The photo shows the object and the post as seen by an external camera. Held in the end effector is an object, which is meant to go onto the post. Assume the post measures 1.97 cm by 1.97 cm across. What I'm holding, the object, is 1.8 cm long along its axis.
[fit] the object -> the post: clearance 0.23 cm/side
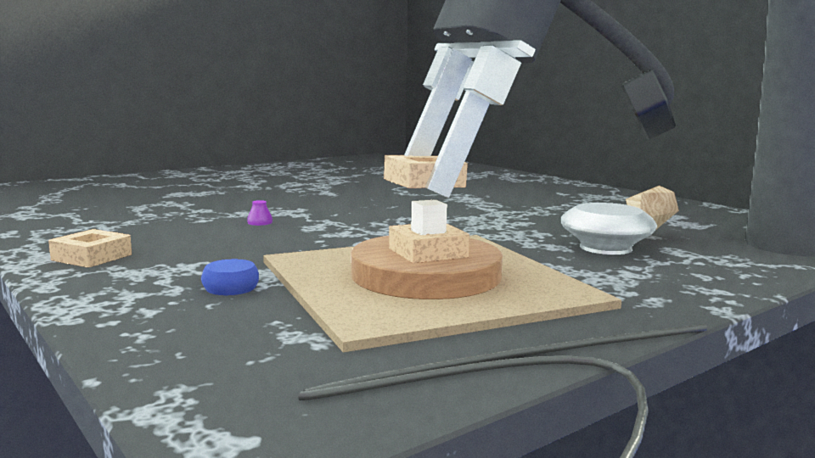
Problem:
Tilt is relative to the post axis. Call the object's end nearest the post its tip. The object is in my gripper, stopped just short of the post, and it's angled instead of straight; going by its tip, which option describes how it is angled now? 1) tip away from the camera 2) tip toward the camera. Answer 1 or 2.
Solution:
2
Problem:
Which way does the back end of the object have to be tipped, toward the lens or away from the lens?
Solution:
Toward the lens
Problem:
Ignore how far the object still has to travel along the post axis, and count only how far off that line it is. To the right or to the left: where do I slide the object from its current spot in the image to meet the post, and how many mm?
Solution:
To the right, 4.1 mm
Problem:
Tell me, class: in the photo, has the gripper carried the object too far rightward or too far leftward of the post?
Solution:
It has carried it too far leftward.
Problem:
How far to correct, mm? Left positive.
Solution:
-4.1 mm
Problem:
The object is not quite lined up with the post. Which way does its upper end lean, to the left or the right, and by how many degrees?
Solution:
To the right, 2.2°
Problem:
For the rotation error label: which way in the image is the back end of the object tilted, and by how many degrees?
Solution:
Right, 2.2°
